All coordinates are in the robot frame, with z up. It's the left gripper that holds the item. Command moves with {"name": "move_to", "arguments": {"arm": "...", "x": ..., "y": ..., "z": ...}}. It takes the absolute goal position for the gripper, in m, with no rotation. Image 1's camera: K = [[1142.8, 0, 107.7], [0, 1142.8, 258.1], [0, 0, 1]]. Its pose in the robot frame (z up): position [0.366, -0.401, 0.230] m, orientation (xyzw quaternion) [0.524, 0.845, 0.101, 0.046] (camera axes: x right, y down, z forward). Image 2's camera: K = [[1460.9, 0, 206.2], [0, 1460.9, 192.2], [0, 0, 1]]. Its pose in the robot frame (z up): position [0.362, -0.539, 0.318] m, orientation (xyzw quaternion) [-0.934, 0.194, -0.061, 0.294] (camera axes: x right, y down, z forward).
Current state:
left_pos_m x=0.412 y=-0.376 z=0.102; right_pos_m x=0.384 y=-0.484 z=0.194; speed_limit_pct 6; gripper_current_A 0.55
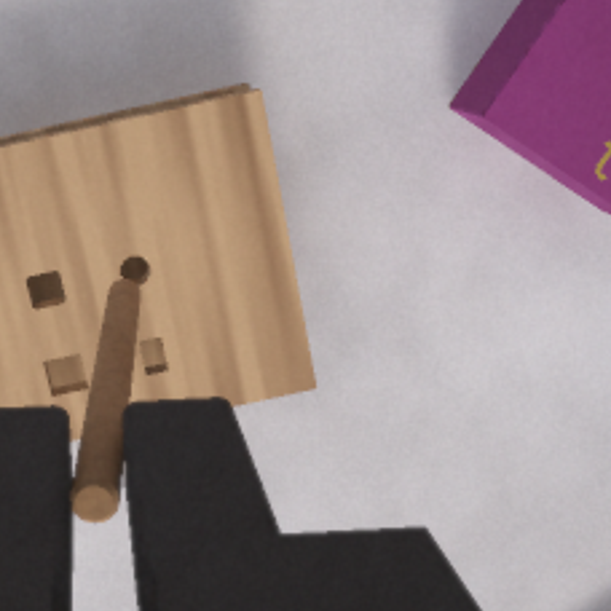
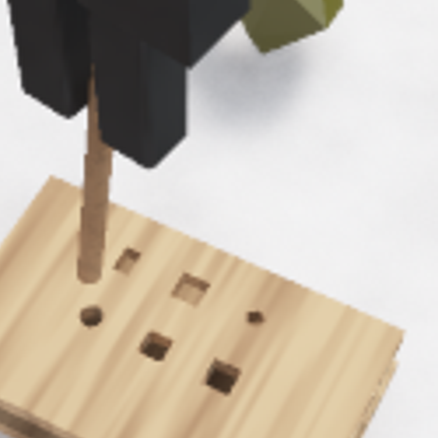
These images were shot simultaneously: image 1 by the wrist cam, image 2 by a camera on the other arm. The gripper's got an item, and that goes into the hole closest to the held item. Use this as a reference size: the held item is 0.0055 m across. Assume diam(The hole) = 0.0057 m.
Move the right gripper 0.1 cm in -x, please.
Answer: {"name": "move_to", "arguments": {"arm": "right", "x": 0.383, "y": -0.484, "z": 0.194}}
